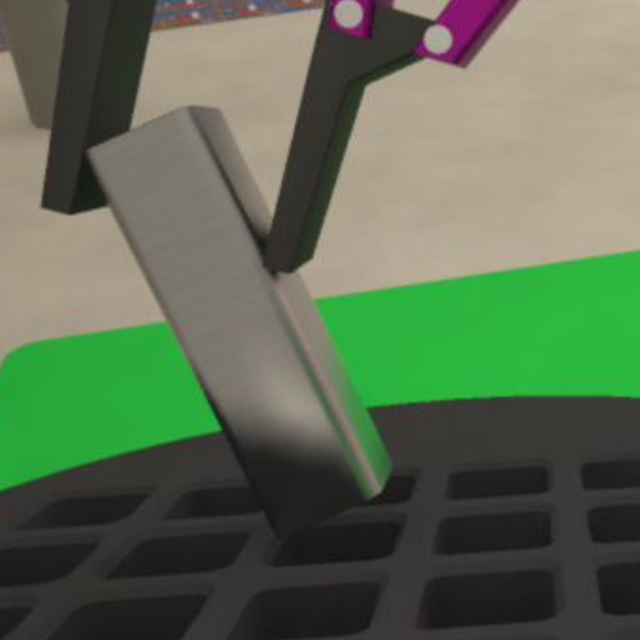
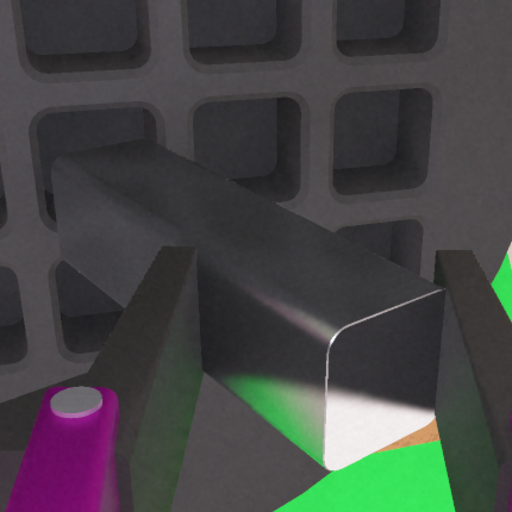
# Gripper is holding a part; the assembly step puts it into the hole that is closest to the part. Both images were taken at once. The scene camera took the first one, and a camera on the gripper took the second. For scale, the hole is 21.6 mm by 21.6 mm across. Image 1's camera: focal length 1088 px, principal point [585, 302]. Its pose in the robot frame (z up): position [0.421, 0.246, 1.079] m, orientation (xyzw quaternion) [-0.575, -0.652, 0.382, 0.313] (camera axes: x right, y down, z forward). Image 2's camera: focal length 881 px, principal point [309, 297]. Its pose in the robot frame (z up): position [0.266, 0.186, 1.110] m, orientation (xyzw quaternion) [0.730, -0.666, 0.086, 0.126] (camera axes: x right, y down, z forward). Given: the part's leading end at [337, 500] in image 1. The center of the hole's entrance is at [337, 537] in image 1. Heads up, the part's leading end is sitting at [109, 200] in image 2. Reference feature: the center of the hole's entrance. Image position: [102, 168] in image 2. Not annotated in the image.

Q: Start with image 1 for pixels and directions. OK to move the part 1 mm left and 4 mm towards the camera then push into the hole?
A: No. Swing the part's tail end 20 degrees right and 6 degrees towards the camera, pivoting on its tip. Then make that move, and slide it straight in.
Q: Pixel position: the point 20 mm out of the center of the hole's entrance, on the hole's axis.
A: [327, 432]
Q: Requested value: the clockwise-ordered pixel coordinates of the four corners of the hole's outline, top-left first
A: [290, 521], [402, 513], [388, 556], [264, 565]
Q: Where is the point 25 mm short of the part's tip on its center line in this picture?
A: [278, 381]
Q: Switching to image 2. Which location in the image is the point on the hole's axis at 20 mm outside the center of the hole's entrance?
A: [115, 205]
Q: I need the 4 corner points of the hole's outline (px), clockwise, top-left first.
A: [34, 116], [156, 107], [163, 217], [49, 228]
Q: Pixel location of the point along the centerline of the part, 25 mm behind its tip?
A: [180, 246]
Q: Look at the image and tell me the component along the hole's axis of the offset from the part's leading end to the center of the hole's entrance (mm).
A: 6
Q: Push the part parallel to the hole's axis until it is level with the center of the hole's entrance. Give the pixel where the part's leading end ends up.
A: [105, 190]
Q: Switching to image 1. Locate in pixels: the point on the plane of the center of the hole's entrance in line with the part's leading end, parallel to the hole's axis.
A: [340, 529]
